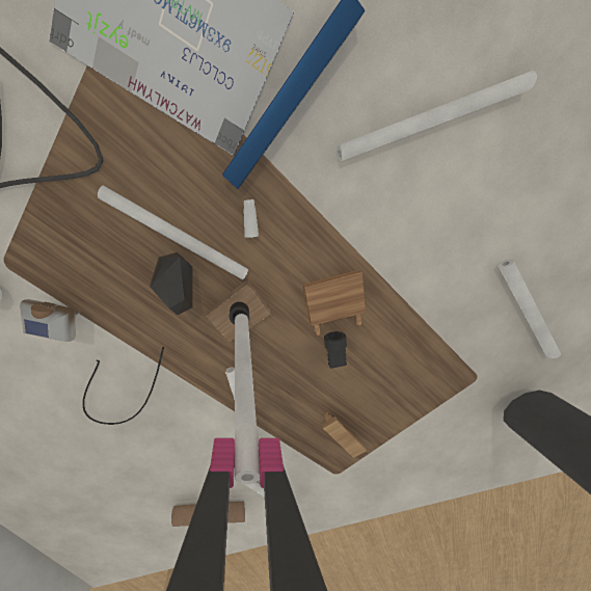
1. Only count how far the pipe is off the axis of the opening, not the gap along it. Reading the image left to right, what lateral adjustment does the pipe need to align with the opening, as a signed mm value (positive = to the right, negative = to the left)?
-2 mm
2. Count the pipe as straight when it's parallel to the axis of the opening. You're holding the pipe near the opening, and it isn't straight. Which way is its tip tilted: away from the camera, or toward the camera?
toward
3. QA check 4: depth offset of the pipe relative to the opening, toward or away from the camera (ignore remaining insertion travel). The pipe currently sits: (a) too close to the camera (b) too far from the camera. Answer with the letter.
a
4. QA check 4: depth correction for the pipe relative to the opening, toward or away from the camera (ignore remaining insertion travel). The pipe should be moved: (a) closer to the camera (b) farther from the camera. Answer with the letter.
b
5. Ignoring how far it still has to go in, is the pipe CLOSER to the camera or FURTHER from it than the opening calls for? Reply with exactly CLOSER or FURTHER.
CLOSER
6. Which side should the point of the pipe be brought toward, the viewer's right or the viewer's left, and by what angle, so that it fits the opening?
The viewer's right, 2°
